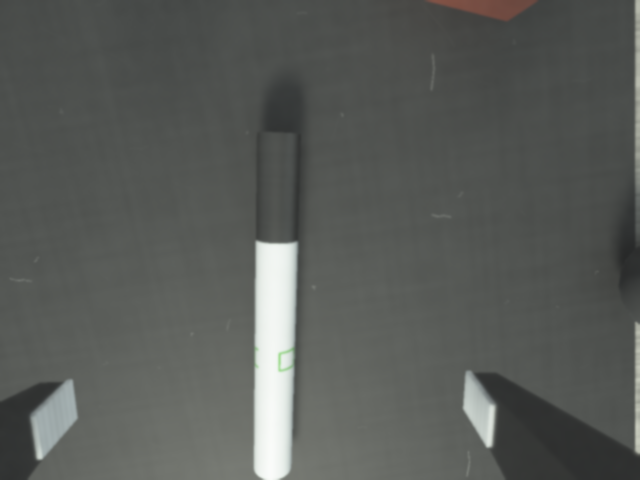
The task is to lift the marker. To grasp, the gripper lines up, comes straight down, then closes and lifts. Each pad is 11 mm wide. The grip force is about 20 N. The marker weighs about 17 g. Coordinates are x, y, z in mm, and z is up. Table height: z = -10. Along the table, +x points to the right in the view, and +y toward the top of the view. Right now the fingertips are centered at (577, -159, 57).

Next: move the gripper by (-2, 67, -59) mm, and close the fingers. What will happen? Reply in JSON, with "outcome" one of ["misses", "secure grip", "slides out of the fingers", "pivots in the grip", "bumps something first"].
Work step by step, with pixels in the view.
Open fingertips: (133, 141) and (413, 139)
Their height above the table: 8 mm
Way in: clear.
The fingers overlap it by 8 mm from their tips.
Width at the pads: 15 mm
Once gripped, the pads press on it about 5° from head-on.
Weight: about 17 g
Center of mass: (275, 312), 67 mm horizontally from the middle of where it's gripped
The pads can hold that.
Answer: {"outcome": "secure grip"}

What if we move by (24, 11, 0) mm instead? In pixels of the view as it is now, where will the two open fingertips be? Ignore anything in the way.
(166, 360) and (558, 352)

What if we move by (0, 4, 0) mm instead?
(73, 383) and (465, 374)
